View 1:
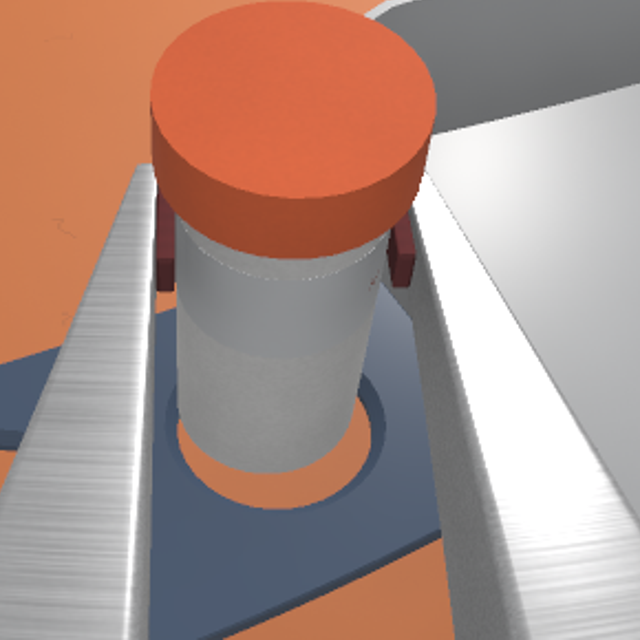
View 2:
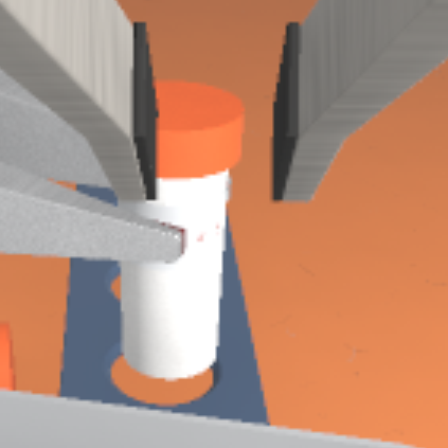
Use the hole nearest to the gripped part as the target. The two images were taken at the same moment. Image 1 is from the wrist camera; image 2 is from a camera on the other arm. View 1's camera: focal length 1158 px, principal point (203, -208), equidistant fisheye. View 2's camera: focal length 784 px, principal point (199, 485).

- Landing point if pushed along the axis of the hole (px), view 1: (264, 415)
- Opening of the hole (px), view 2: (162, 366)
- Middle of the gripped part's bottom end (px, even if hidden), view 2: (169, 353)
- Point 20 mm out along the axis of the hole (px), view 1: (283, 351)
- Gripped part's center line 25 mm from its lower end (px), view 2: (170, 278)

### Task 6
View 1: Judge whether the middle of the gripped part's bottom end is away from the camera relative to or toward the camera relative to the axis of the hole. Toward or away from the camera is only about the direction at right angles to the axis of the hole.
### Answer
Away

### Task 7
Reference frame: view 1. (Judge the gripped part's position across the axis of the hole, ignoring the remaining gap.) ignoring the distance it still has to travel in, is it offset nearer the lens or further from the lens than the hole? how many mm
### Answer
further from the lens, 1.0 mm
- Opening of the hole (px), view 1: (275, 421)

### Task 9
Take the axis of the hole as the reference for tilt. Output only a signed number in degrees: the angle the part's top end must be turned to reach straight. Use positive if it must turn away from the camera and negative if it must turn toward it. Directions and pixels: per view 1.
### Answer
3

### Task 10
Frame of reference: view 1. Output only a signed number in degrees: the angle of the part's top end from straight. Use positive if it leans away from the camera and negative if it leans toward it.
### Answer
-3
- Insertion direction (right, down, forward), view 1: [-0.01, 0.90, 0.44]
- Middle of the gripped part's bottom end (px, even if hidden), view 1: (265, 401)
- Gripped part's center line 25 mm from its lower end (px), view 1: (273, 315)
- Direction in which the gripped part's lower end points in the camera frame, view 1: [-0.01, 0.87, 0.49]
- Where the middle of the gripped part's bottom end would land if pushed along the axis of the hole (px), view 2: (169, 364)
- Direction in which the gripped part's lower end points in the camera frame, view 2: [-0.04, 0.71, 0.70]

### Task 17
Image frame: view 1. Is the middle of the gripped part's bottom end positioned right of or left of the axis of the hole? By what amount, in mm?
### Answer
2.0 mm left
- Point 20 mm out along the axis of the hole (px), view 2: (166, 310)

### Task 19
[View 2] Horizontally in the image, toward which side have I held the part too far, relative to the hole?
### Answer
The right.

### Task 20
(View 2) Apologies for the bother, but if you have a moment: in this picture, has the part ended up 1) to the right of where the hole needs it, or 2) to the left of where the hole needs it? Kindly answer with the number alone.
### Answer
1
